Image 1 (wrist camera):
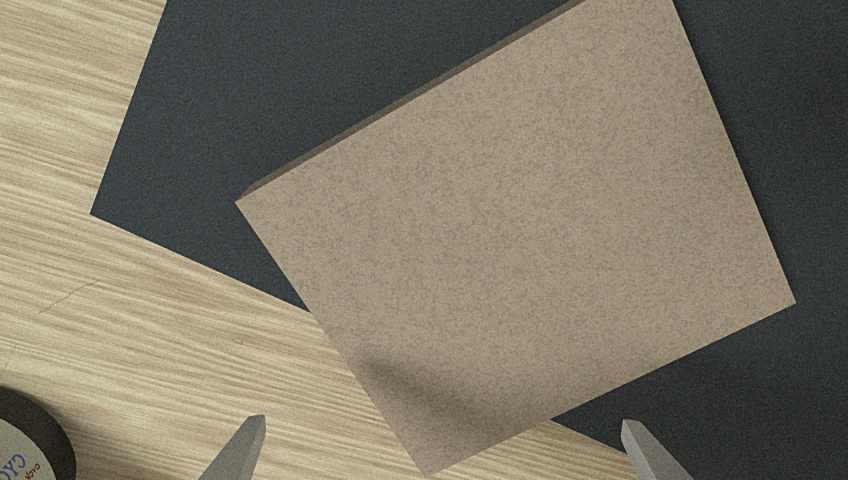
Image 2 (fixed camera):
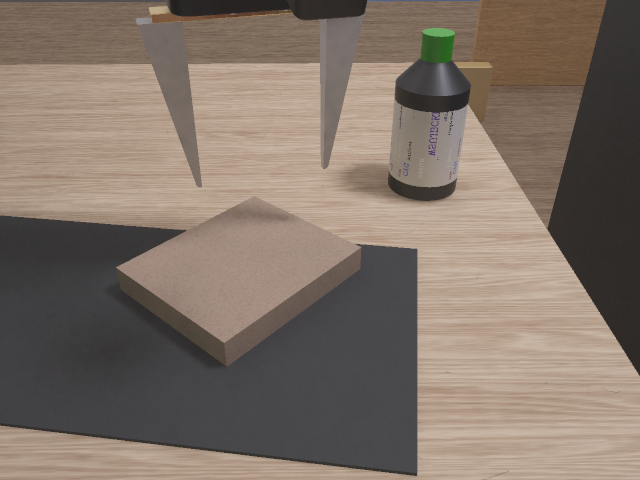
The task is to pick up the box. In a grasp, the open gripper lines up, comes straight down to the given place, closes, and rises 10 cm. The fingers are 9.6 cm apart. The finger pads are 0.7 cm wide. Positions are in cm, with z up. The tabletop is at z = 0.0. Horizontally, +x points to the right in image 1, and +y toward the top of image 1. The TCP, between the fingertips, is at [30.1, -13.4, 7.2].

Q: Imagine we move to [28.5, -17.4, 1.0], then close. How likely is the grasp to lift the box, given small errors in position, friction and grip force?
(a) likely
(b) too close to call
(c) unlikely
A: c
